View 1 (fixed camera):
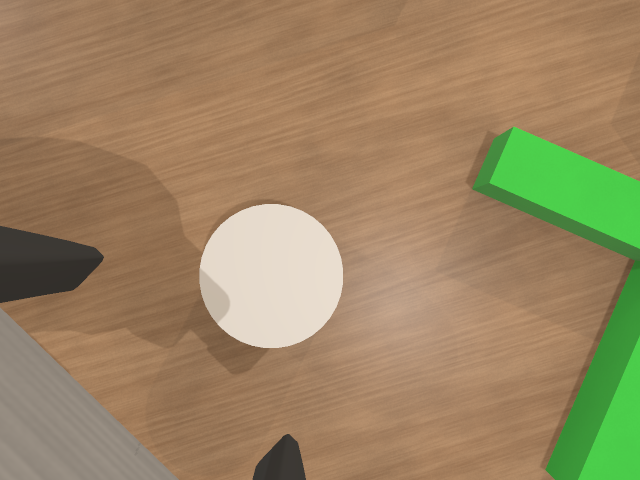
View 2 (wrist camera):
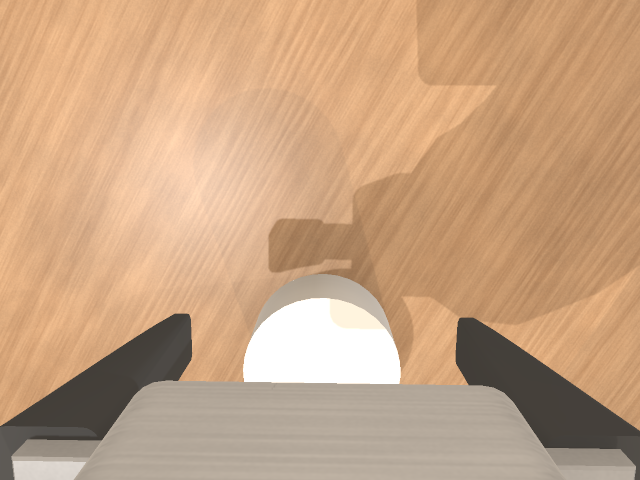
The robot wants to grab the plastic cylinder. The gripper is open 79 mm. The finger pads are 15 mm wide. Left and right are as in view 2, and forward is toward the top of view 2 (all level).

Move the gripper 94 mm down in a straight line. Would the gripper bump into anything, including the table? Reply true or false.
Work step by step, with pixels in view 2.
Path of the gripper's tip: (323, 338) to (324, 261)
Height above the table: 80 mm to -15 mm
After 81 mm, a finger hits the table at (228, 255).
Answer: true
